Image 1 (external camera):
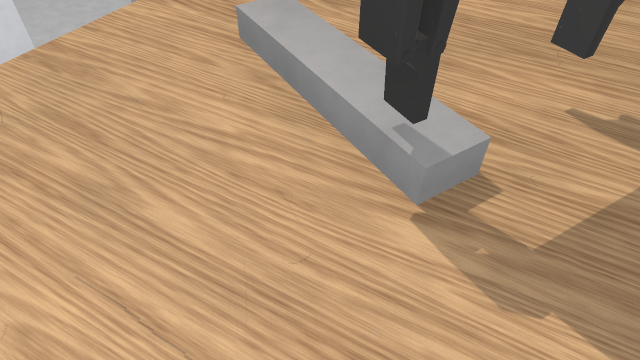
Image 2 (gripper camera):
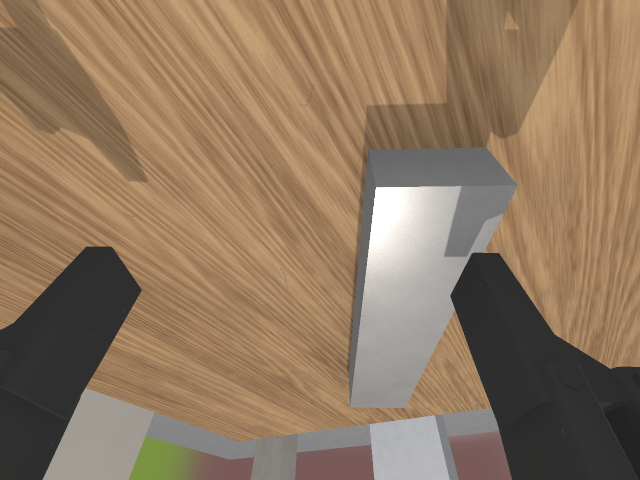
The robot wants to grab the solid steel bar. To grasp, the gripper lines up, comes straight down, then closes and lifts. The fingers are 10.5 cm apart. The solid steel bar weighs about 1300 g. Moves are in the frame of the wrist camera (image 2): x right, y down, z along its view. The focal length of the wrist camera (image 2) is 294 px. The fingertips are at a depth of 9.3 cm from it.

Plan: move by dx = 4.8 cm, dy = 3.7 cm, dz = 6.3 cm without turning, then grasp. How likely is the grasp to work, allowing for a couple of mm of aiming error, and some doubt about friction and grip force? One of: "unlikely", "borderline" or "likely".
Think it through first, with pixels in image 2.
Open fingertips: (294, 327) and (493, 332)
Their height above the table: 1.4 cm
Way in: clear.
The fingers overlap it by 0.9 cm from their tips.
Width at the pads: 3.9 cm
Once gripped, the pads press on it head-on.
Weight: about 1300 g
Center of mass: (393, 325), 0.1 cm horizontally from the middle of where it's gripped
The pads can hold that.
Answer: likely

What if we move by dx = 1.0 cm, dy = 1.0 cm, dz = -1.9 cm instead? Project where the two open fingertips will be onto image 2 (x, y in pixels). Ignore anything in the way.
(119, 317) and (538, 325)
